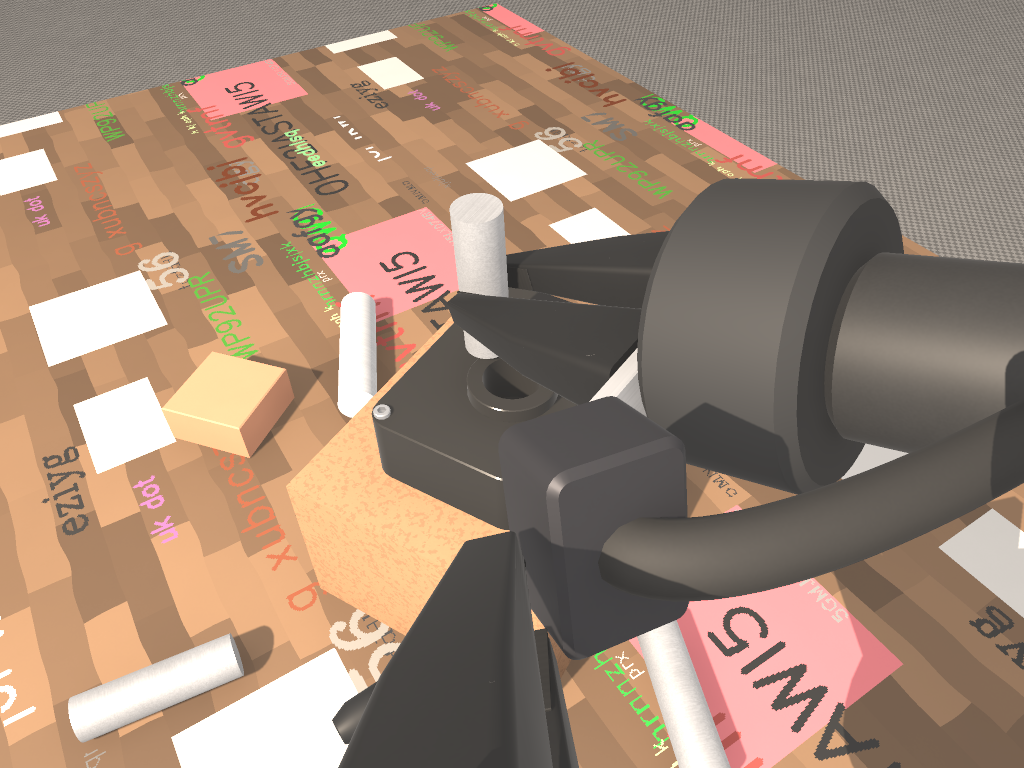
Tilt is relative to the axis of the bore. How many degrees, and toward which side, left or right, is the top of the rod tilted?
2 degrees, left
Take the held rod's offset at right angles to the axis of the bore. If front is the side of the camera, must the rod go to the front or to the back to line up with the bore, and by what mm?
To the front, 17.7 mm.
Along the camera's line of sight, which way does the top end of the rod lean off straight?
Toward the camera
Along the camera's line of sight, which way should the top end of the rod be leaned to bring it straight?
Away from the camera
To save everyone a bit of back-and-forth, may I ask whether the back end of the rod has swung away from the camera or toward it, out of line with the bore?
Toward
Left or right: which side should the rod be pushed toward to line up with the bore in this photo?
right
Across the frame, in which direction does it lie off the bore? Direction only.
left
